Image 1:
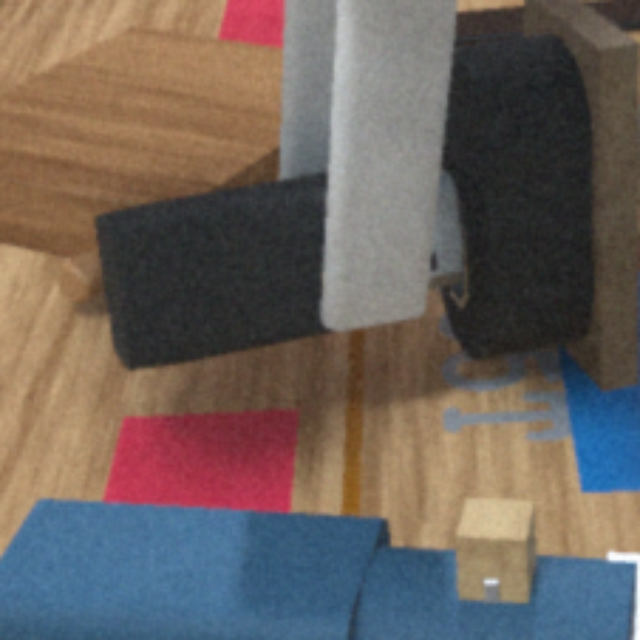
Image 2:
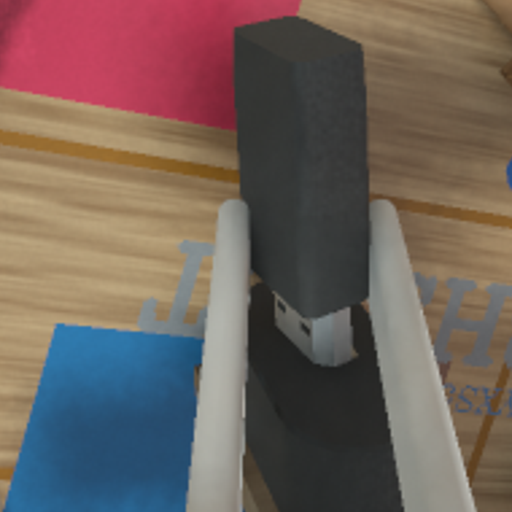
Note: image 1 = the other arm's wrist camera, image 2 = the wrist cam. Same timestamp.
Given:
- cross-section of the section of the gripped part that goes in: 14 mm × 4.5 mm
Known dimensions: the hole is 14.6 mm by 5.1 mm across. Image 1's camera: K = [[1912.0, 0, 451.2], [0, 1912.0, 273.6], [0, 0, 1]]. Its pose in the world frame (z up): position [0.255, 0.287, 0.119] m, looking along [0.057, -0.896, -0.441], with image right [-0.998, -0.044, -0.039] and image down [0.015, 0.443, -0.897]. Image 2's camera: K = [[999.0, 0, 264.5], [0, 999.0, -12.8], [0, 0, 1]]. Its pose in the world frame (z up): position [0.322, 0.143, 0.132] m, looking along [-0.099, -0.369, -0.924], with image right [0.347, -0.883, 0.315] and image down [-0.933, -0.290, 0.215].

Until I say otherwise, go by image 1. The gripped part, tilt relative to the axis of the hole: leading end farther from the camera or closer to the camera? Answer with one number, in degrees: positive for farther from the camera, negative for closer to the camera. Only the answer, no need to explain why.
3.1
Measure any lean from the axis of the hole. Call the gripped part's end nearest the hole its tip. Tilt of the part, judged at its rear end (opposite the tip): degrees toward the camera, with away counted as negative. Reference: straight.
3.1°
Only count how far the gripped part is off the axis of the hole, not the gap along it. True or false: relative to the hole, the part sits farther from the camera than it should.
False
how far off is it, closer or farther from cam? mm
closer, 3.3 mm
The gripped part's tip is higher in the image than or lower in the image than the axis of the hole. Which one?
higher
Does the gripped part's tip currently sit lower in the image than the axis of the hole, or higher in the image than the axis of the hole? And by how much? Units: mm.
2.4 mm higher
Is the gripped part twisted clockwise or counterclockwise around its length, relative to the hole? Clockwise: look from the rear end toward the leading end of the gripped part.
counterclockwise
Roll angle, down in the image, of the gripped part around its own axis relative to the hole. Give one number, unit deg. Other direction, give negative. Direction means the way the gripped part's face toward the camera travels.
-10.7
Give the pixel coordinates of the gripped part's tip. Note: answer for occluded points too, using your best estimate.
[455, 227]
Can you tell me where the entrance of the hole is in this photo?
[457, 247]
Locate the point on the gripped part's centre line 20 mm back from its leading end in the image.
[299, 257]
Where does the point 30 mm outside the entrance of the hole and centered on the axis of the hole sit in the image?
[220, 291]
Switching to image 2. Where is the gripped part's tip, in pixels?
[308, 339]
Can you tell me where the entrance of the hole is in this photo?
[312, 328]
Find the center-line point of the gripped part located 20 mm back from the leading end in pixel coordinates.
[302, 204]
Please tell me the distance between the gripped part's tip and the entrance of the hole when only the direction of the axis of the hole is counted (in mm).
0.8
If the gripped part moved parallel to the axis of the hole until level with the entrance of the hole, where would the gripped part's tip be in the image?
[308, 344]
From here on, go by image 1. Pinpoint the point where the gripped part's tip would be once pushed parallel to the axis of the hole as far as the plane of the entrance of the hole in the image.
[461, 226]
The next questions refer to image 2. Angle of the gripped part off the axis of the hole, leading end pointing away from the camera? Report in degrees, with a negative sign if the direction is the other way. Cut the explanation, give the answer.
2.0
